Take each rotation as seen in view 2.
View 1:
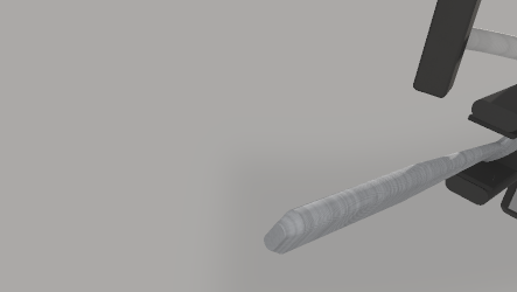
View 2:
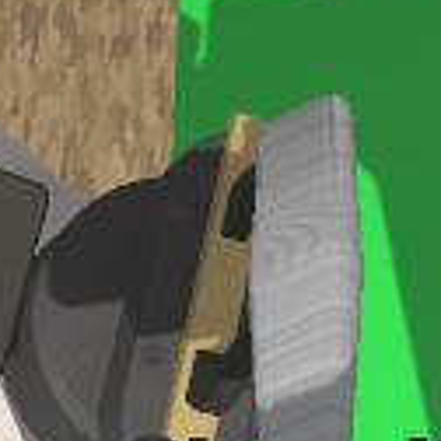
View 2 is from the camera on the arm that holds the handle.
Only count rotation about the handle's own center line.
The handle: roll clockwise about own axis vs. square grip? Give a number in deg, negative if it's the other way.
-28

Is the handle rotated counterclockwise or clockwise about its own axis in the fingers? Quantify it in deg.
counterclockwise, 28 degrees
